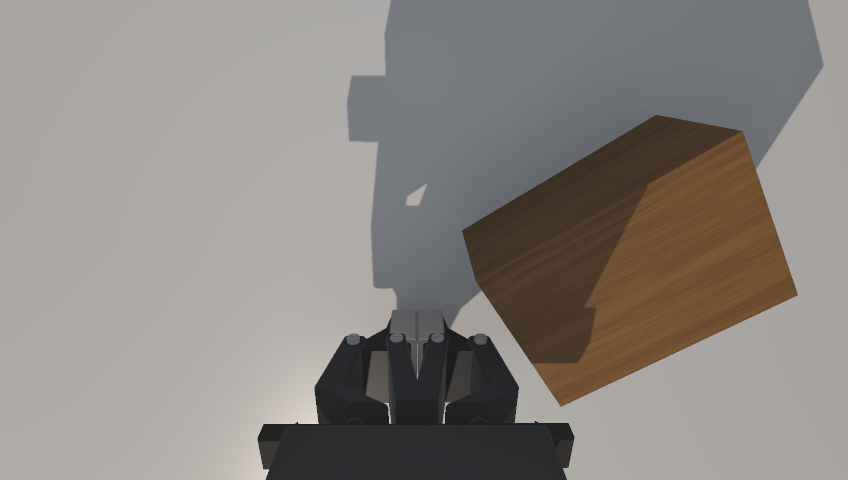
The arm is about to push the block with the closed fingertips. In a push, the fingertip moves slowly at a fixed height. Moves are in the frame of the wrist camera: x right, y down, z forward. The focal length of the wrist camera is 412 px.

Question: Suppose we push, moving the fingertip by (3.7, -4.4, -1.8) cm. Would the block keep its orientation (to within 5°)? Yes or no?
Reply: No
